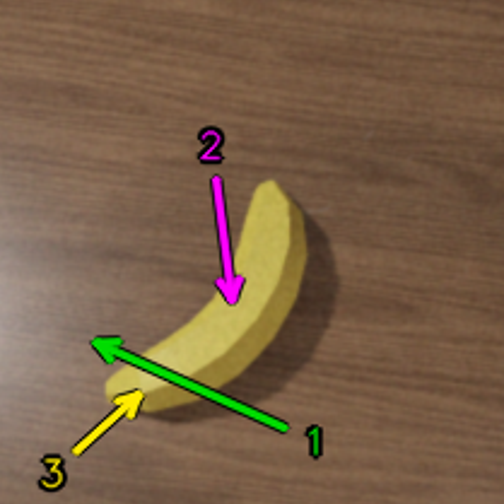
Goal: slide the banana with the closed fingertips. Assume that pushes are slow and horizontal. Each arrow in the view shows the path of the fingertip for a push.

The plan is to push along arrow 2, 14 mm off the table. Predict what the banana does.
It slides, and turns clockwise by about 15° (seen from above).
